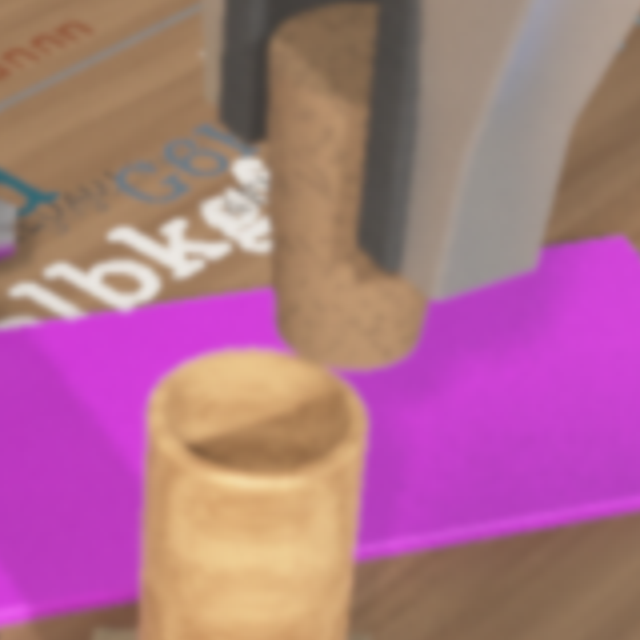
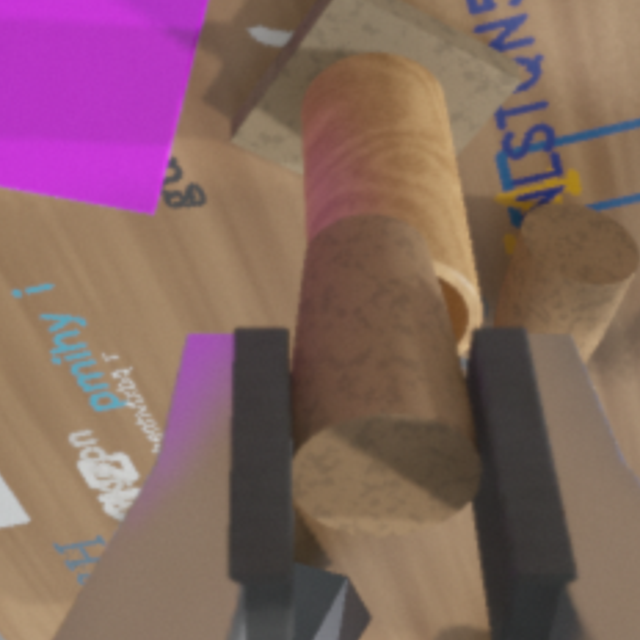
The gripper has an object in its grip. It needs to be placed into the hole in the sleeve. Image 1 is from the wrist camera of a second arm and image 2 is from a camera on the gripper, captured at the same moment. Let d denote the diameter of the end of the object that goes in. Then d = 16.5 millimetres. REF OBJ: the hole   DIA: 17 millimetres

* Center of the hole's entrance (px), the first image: [257, 412]
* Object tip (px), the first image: [347, 326]
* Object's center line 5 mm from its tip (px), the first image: [351, 281]
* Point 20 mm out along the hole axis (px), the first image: [270, 226]
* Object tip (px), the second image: [366, 261]
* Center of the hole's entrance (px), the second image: [395, 321]
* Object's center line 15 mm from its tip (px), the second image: [375, 365]
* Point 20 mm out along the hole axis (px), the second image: [409, 461]
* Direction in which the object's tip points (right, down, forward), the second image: [0.00, -0.63, 0.77]
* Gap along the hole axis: 0.3 cm
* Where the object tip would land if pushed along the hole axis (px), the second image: [365, 243]
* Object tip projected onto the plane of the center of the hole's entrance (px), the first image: [345, 350]

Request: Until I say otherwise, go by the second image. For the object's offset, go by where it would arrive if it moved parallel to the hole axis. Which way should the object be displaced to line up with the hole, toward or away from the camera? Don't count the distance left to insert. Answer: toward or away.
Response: away

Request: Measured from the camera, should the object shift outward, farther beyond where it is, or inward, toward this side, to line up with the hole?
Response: Outward

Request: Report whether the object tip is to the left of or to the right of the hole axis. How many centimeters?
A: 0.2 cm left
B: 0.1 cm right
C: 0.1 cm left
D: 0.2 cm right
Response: A

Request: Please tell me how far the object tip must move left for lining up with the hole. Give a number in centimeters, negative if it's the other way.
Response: -0.2

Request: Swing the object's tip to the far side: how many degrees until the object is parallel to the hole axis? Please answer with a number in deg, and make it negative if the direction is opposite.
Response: 0
